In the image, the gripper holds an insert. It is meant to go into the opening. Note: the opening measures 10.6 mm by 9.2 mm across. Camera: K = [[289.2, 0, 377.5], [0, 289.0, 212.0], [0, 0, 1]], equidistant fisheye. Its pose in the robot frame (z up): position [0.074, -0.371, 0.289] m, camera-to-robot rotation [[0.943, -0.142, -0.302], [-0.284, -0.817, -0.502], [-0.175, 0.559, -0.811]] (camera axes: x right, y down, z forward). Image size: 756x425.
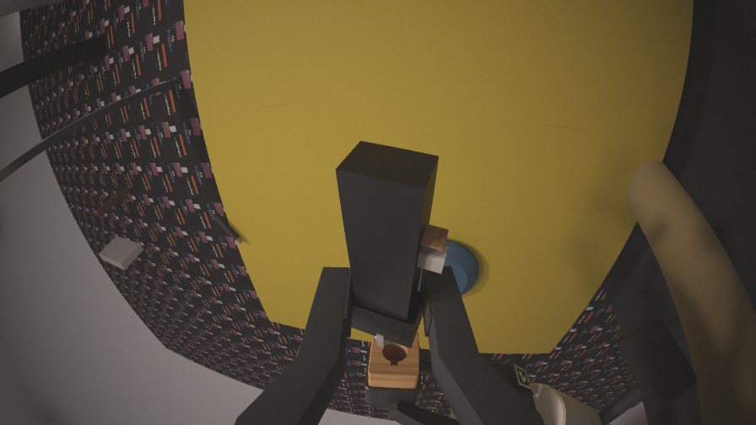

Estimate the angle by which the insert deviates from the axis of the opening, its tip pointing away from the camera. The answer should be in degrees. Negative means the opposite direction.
+17

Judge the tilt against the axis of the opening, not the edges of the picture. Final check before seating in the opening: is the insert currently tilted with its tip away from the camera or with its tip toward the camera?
It is tilted with its tip 17° away from the camera.

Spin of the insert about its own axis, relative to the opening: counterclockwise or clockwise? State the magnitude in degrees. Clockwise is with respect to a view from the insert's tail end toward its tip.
clockwise, 17 degrees

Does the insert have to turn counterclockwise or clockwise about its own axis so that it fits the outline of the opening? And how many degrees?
counterclockwise, 17 degrees

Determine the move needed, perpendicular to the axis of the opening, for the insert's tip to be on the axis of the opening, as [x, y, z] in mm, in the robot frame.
[3.2, -0.8, 0.7]

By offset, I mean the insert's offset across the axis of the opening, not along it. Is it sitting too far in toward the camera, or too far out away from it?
Too far out away from it

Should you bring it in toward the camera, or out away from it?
In toward the camera

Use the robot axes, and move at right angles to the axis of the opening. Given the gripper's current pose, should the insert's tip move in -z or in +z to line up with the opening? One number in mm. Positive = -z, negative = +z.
-1

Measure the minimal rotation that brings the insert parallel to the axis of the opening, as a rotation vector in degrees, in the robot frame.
[-16, 5, 2]
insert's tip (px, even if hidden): (386, 332)
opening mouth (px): (394, 351)
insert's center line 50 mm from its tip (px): (388, 235)
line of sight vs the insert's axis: 22 degrees
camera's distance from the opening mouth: 10.8 cm
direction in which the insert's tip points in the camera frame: [0.02, 0.72, 0.69]
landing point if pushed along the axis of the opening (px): (386, 349)
